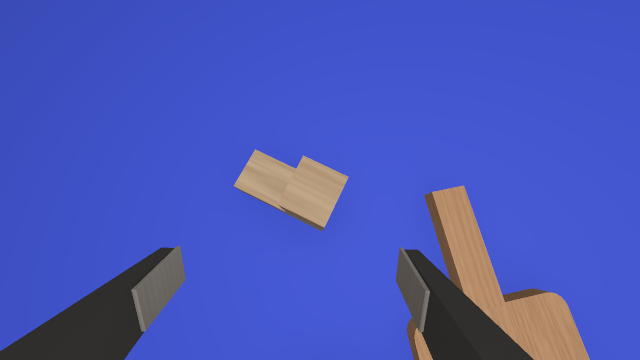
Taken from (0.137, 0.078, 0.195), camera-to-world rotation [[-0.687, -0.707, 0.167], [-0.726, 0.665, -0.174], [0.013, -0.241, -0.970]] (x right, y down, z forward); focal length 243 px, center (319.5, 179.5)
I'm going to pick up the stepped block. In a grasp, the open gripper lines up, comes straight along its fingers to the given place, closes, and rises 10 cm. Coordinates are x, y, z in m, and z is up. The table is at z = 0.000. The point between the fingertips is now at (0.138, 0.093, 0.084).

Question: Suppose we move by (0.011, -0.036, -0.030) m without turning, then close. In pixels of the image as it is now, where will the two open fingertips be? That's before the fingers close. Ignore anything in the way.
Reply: (250, 198) and (408, 199)

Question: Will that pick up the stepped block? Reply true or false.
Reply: true

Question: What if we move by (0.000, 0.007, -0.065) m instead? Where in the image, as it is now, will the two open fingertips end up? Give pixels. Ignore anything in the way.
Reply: (225, 261) and (360, 262)

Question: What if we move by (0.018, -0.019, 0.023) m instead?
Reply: (165, 193) and (416, 196)
